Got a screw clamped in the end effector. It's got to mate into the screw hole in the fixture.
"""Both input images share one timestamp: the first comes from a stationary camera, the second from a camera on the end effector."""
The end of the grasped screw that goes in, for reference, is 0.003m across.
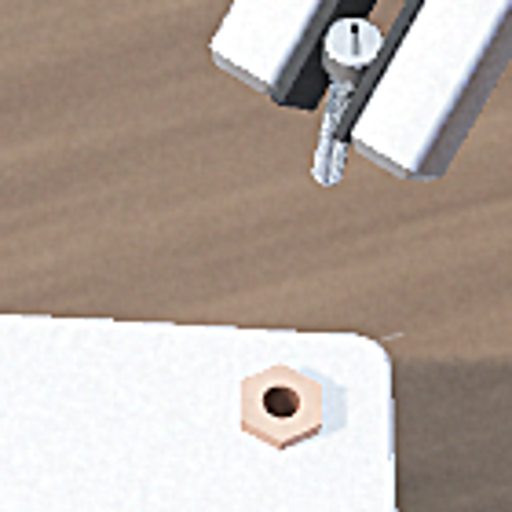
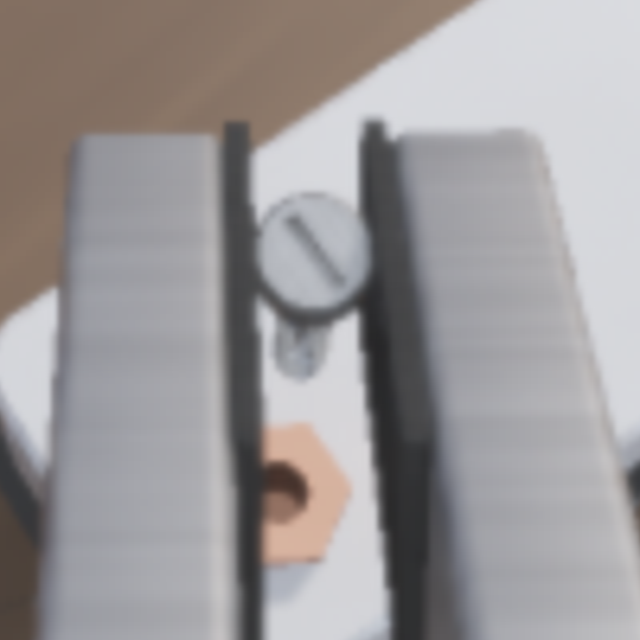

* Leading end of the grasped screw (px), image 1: x=327, y=173
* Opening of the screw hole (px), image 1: x=281, y=401
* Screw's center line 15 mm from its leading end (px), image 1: x=346, y=83
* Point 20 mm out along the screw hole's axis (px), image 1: x=300, y=306
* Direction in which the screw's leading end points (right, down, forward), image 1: [-0.25, 0.44, 0.86]
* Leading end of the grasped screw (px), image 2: x=299, y=353
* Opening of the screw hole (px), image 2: x=278, y=492
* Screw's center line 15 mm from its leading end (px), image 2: x=309, y=286
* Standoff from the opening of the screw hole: 44.6 mm
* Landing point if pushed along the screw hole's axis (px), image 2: x=277, y=492
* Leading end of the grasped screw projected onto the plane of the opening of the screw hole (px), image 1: x=281, y=402
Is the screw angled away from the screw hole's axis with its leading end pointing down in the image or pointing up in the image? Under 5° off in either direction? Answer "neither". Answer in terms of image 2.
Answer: neither
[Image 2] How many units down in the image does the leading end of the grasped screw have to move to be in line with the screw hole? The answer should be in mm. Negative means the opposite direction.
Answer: 0.0
